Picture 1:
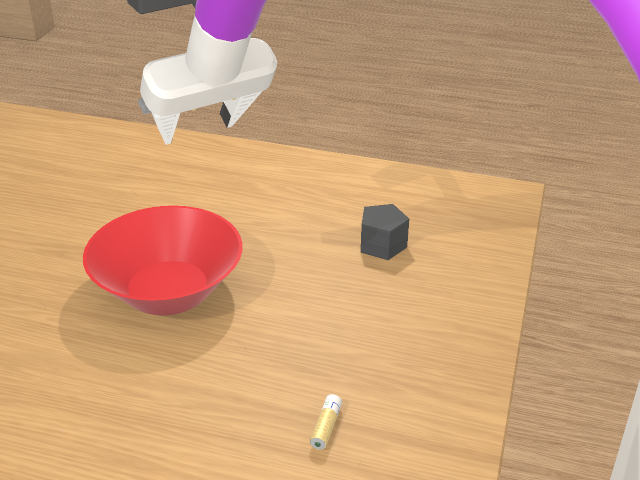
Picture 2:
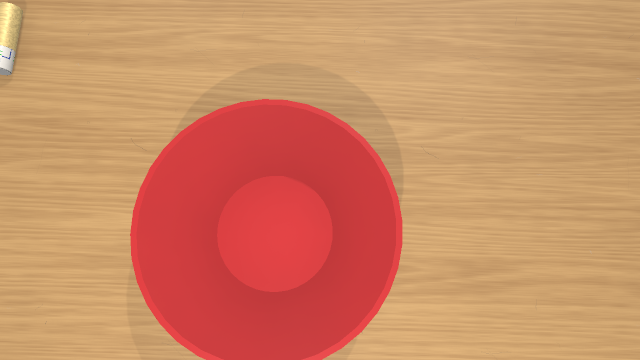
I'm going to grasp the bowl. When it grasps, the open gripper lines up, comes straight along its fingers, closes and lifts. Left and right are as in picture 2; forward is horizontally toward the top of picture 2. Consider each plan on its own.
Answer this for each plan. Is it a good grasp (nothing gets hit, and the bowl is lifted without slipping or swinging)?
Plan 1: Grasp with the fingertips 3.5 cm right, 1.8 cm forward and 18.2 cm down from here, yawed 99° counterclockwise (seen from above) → No.
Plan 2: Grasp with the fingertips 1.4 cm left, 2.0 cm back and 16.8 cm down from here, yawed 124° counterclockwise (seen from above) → No.
